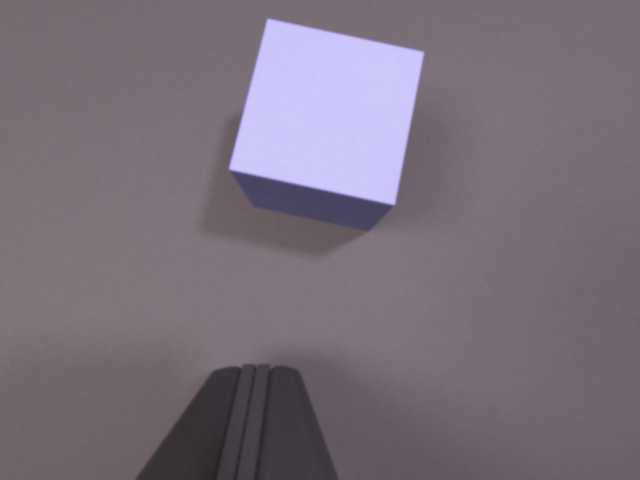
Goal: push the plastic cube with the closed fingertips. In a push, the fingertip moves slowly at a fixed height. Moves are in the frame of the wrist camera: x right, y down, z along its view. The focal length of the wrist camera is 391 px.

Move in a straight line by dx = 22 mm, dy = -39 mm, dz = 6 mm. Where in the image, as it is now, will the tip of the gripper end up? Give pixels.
(368, 179)

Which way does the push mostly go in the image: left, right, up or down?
up

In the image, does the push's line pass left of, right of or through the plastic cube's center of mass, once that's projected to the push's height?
Right of it

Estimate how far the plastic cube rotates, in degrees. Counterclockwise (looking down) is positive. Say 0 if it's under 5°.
29

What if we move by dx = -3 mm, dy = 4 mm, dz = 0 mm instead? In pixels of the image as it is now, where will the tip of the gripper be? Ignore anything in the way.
(242, 404)
